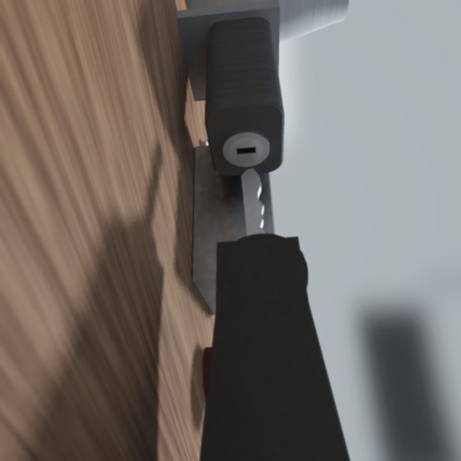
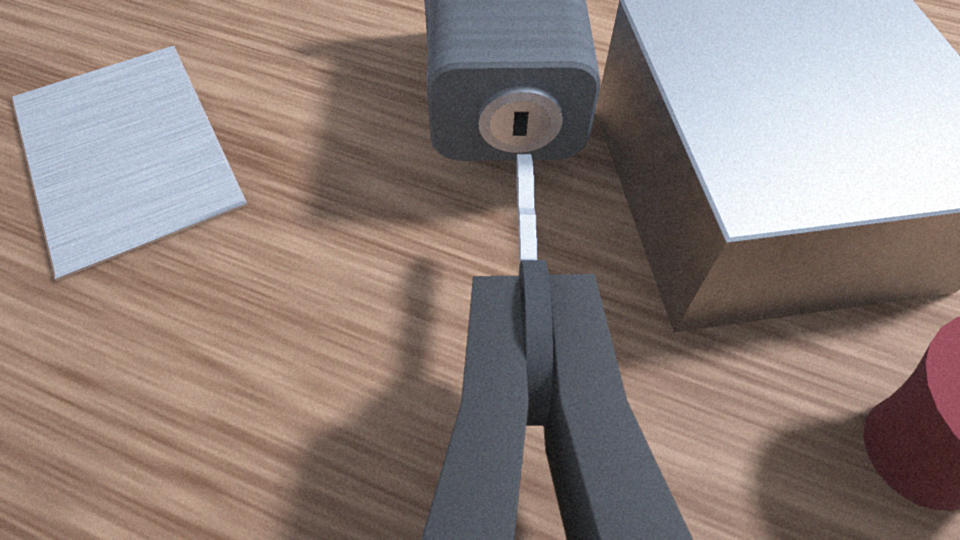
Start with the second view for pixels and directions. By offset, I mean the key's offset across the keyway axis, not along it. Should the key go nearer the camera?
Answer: No
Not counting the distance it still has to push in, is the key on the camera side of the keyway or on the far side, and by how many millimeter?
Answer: On the camera side, 1.1 mm.
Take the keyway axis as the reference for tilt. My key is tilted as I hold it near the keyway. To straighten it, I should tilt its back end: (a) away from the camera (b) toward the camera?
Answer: a
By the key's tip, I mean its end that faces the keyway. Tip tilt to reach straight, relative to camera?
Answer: 3° toward the camera.
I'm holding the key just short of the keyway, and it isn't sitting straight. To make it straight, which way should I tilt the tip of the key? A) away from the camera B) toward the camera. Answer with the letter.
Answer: B
